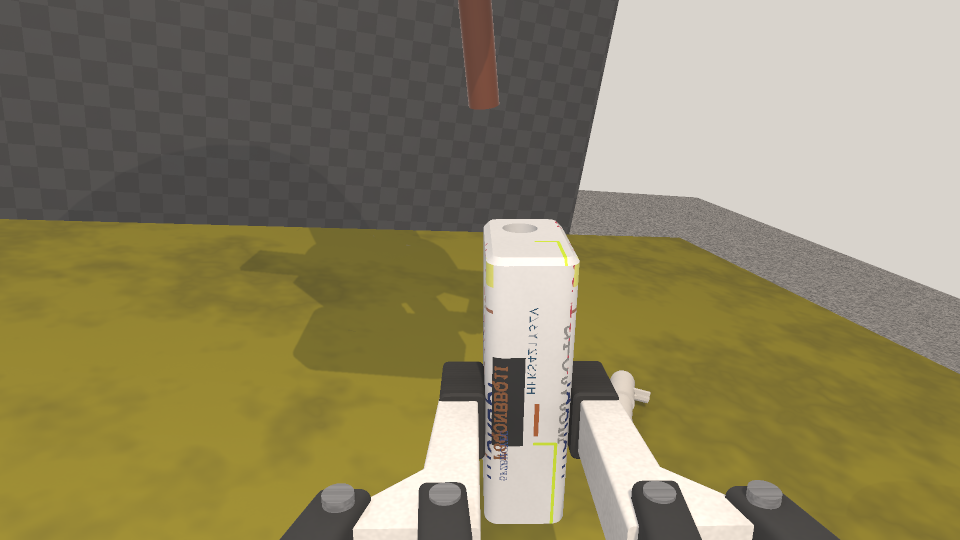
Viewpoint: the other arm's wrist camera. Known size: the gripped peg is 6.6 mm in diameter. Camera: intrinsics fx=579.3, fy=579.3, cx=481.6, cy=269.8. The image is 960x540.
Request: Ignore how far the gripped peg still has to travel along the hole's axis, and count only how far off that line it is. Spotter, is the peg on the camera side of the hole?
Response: No
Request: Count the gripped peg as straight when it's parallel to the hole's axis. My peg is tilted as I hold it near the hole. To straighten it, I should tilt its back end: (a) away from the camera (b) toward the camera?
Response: a
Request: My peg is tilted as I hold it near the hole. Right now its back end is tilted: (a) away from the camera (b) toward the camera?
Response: b
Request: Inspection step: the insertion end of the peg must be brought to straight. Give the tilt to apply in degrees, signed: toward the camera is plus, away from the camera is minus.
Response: 10°
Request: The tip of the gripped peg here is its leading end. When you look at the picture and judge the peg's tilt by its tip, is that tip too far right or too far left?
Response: The tip is too far right.
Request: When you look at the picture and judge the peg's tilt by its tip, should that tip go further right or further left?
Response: The tip should go further left.
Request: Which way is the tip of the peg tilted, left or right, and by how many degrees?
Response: Right, 5 degrees
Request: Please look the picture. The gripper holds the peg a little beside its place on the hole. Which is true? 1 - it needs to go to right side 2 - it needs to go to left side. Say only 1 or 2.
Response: 1
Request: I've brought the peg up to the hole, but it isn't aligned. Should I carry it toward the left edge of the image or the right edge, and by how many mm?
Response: The right edge, 8 mm
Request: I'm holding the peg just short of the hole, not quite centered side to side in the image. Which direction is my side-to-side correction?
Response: Rightward.
